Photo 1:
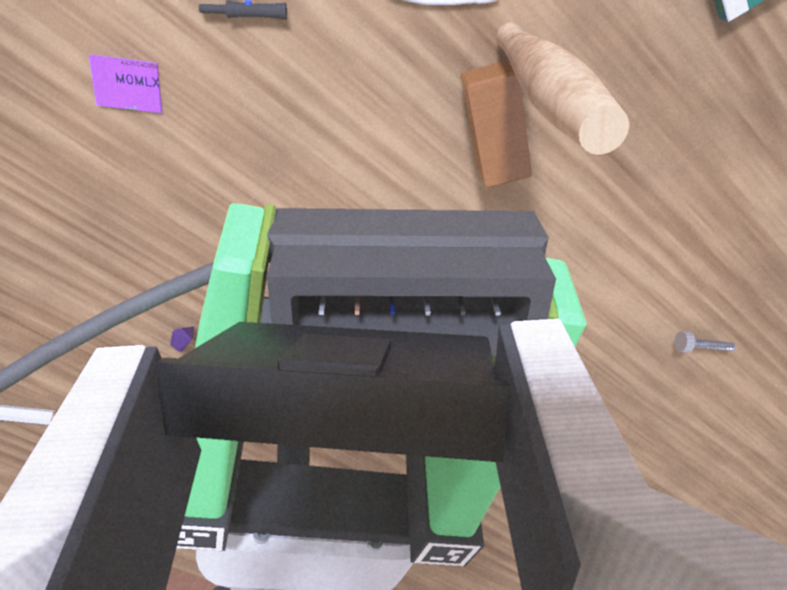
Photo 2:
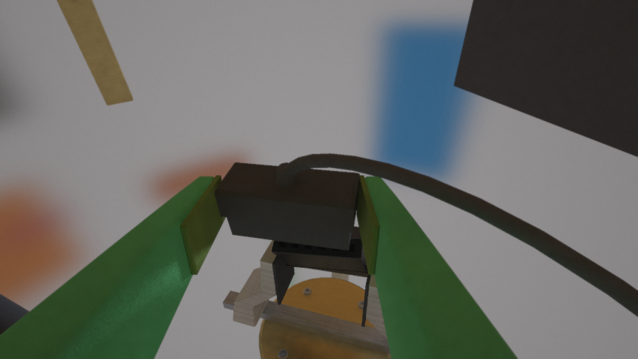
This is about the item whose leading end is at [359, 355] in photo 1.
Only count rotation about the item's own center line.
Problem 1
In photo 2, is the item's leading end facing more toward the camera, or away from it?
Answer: Toward

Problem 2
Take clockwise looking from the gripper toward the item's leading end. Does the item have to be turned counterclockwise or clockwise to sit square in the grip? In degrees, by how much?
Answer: 6° counterclockwise

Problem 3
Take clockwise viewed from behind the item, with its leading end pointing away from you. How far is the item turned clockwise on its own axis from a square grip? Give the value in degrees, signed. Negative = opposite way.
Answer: 6

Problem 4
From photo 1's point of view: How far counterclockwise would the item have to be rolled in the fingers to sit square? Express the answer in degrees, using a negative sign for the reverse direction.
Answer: 6

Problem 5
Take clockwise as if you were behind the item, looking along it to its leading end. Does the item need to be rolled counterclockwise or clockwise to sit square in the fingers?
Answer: Counterclockwise
